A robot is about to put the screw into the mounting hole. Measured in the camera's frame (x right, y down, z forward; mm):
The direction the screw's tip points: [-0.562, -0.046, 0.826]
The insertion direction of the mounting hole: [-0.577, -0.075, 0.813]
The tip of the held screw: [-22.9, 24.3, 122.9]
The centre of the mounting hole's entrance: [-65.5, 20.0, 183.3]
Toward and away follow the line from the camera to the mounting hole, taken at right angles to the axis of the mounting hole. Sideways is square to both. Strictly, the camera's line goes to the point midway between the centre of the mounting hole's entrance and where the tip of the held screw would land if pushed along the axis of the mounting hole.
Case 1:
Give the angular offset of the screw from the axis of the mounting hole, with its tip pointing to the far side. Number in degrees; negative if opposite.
2
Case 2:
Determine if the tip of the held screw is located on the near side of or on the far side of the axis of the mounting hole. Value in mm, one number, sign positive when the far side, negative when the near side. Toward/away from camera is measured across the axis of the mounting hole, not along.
-0.9
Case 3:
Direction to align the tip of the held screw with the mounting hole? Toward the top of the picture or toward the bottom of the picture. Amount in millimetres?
1.0 mm down
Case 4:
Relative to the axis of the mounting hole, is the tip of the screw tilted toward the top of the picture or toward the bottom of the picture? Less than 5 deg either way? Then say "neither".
neither
